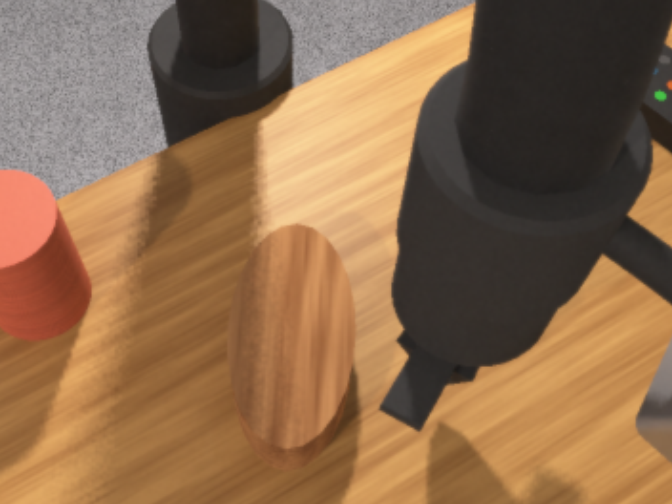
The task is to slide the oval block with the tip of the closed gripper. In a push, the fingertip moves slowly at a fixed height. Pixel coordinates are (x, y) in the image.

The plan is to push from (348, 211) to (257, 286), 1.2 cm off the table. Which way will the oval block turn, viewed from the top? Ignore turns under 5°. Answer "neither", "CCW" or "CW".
CCW
